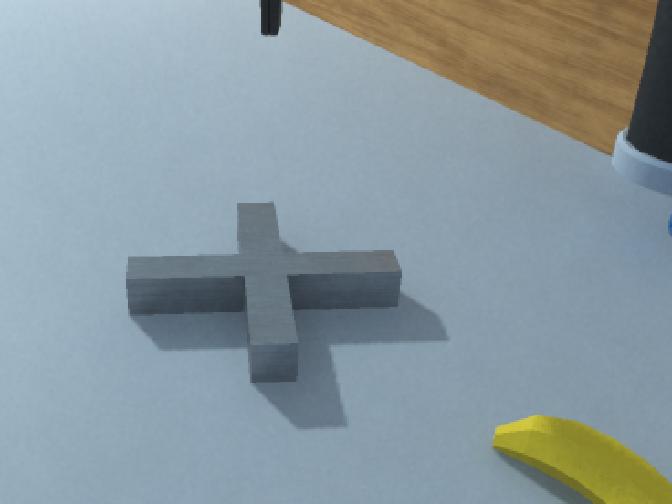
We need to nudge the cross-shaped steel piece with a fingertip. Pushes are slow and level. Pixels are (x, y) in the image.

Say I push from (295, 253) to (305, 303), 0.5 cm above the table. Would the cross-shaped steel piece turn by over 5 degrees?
Yes
